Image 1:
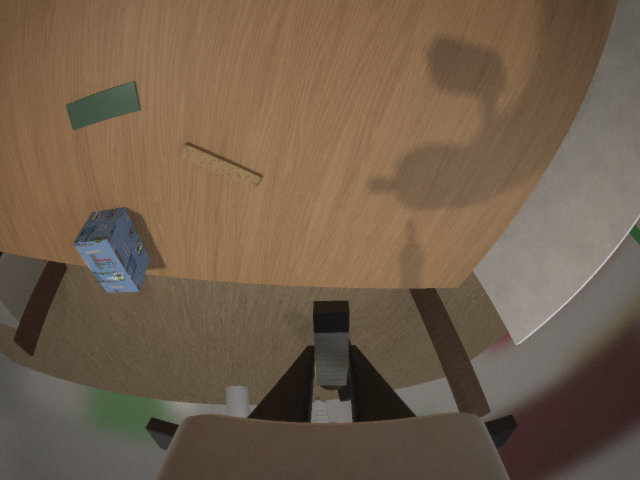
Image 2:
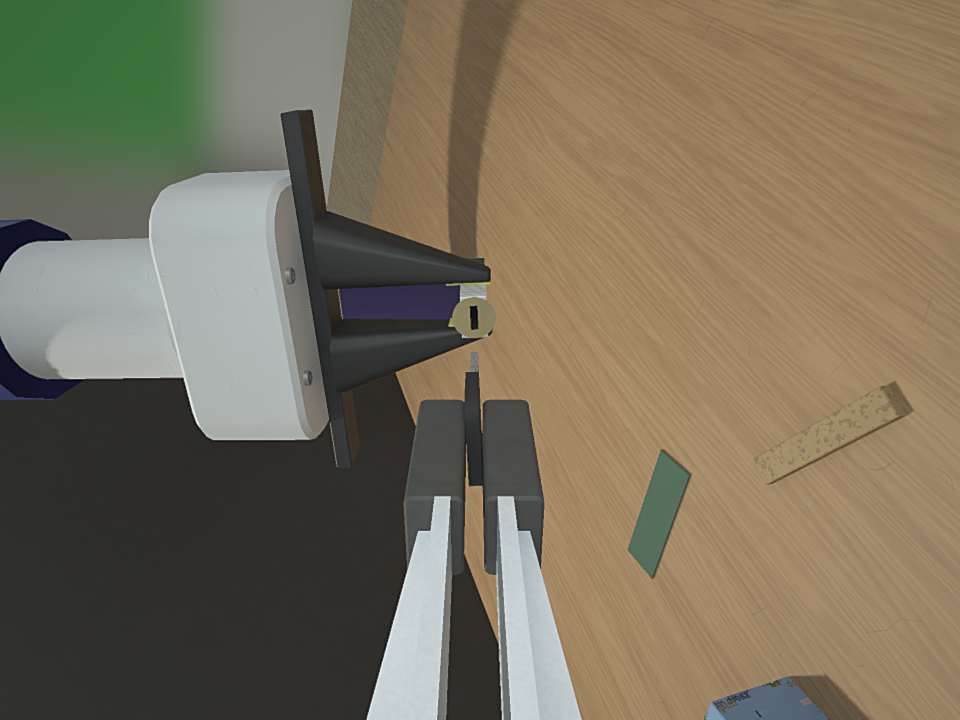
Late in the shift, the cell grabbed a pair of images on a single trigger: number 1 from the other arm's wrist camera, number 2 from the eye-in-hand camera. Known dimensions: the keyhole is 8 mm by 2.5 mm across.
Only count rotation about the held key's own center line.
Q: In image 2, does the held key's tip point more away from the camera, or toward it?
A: away

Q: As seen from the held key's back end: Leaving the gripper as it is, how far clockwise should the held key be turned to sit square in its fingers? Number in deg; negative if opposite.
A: 3
